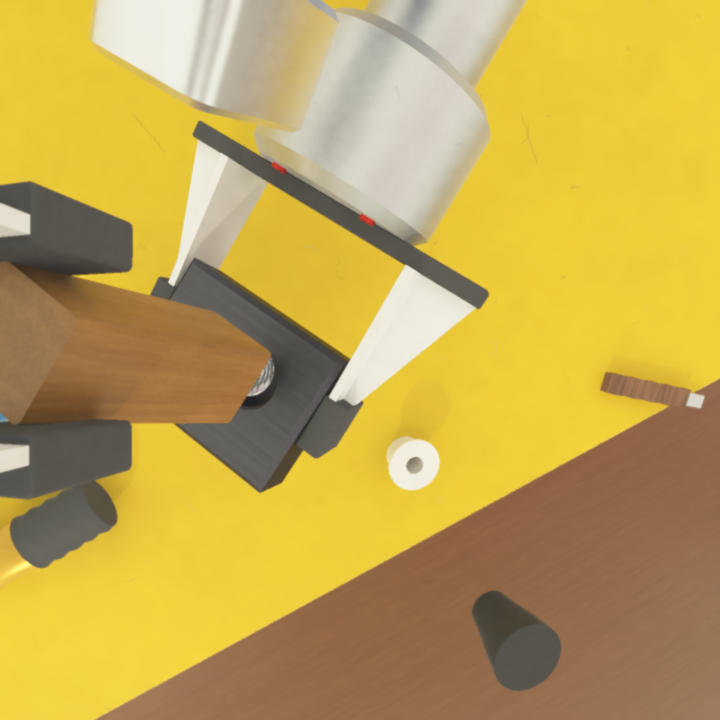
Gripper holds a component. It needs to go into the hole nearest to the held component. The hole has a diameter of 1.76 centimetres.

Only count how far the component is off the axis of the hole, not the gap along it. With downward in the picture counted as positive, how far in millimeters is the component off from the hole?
-3.1 mm

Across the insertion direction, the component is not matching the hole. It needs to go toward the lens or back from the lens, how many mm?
Back from the lens, 3.8 mm.

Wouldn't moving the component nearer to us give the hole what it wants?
No

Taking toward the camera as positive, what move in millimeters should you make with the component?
-3.8 mm

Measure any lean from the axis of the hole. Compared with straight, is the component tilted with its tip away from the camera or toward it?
It's tilted with its tip toward the camera.
